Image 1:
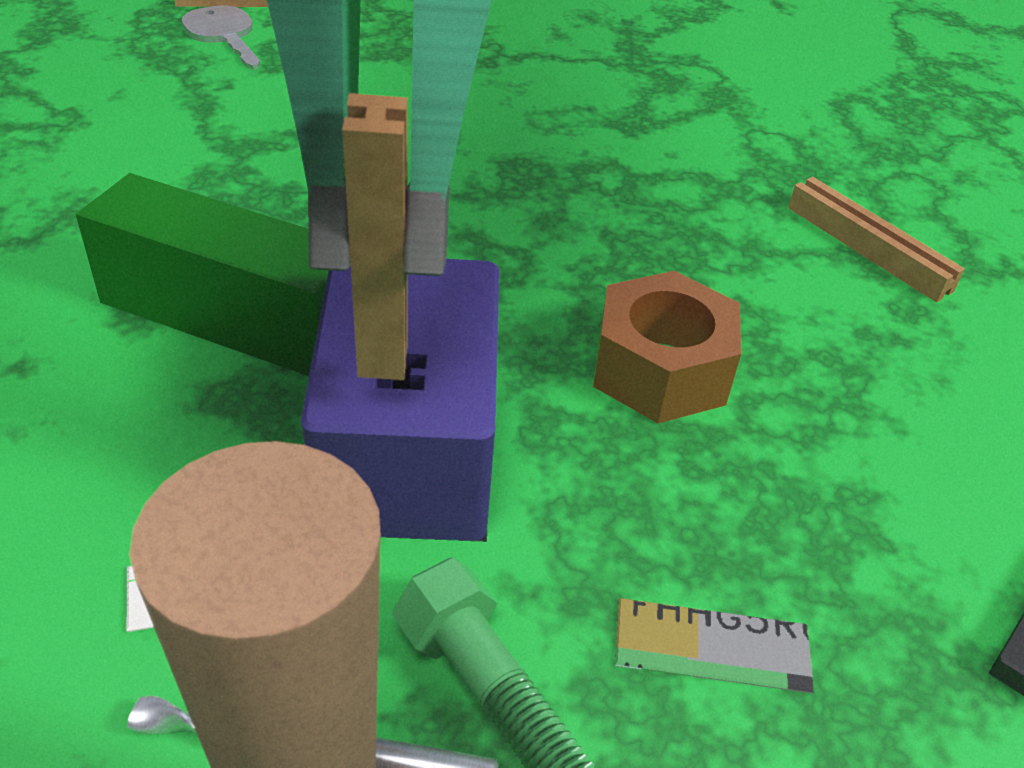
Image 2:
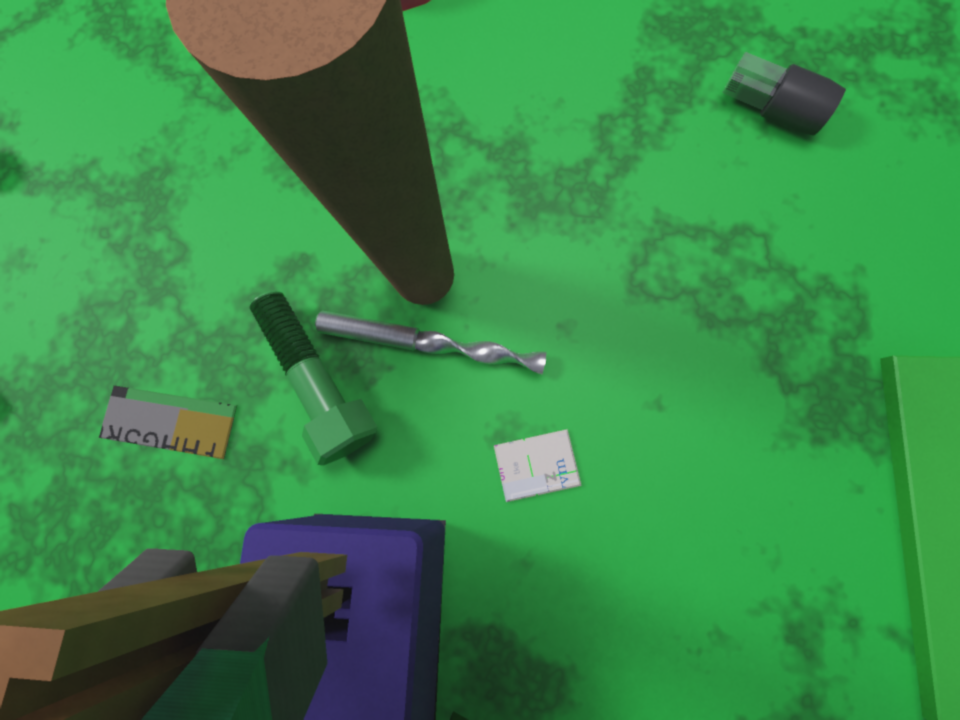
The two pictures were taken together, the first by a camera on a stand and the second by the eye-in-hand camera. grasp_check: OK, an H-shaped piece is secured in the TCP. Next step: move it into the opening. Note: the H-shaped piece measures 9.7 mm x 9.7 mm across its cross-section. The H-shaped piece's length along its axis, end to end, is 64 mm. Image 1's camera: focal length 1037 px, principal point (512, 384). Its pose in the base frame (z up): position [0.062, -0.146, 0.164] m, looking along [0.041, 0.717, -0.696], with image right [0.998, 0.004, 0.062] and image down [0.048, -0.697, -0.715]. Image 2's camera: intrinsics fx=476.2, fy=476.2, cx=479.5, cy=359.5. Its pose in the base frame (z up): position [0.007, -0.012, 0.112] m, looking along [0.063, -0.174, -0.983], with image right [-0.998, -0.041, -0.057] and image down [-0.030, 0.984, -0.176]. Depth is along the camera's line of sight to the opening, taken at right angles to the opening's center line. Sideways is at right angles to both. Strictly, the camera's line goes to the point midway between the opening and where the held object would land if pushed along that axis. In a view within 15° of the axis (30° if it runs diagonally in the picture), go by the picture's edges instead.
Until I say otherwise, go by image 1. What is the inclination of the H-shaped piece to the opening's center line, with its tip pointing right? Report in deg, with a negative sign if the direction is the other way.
-1

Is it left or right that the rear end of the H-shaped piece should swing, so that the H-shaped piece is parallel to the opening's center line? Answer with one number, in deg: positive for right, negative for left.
-1

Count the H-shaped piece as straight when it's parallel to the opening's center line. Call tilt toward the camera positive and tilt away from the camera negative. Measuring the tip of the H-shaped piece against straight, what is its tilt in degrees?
-2°

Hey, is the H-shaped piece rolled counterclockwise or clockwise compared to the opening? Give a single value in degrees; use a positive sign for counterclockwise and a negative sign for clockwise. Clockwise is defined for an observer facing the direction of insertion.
0

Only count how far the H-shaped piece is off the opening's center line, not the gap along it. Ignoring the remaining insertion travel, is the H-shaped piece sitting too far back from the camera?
No.
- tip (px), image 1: (382, 360)
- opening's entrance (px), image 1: (400, 370)
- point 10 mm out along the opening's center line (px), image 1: (400, 340)
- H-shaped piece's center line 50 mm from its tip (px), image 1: (377, 178)
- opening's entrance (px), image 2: (325, 612)
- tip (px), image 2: (320, 579)
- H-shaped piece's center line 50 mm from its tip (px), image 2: (127, 648)
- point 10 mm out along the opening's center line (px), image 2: (307, 625)
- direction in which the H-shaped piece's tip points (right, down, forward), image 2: [0.07, 0.30, 0.95]
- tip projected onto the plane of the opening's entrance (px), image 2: (342, 568)
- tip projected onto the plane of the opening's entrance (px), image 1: (384, 400)
